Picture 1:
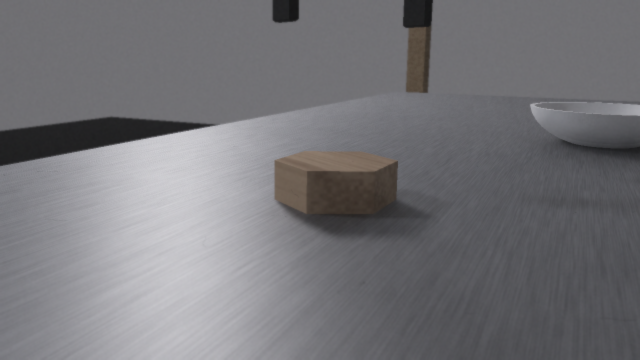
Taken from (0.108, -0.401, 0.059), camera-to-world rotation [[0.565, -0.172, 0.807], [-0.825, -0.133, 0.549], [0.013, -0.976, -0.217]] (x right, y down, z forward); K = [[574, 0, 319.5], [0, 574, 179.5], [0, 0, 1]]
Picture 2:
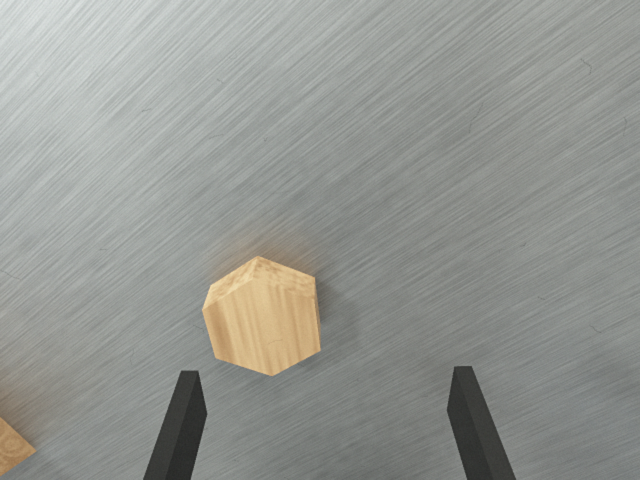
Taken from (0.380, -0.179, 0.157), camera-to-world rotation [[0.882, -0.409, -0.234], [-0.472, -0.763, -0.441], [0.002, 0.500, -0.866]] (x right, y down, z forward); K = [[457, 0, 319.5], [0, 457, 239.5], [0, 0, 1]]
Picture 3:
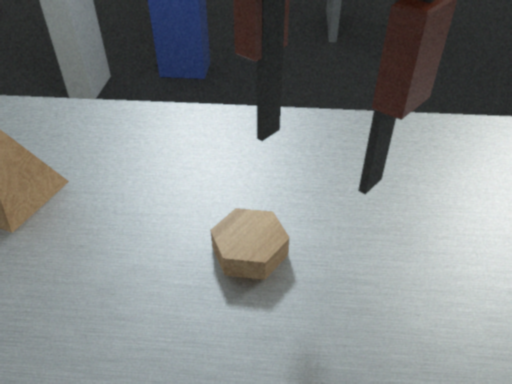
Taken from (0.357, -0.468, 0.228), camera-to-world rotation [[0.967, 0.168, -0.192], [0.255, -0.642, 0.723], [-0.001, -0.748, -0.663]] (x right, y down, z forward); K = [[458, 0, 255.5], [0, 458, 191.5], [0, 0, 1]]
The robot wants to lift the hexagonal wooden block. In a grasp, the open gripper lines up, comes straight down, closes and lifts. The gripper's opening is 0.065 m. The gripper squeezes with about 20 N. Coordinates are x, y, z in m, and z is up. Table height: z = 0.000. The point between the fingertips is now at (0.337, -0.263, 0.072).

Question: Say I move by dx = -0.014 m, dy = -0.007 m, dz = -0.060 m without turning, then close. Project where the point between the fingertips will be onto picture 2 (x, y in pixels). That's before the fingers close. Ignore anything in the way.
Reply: (300, 291)

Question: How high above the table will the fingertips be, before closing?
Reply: 0.011 m

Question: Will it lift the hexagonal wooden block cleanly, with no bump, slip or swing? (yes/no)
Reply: no

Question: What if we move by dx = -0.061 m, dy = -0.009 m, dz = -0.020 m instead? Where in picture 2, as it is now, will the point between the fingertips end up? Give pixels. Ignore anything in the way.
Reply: (181, 418)

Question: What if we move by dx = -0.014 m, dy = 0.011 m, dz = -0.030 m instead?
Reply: (271, 306)

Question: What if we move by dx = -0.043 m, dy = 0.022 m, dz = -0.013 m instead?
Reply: (157, 354)

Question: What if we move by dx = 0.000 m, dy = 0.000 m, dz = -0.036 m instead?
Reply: (324, 303)
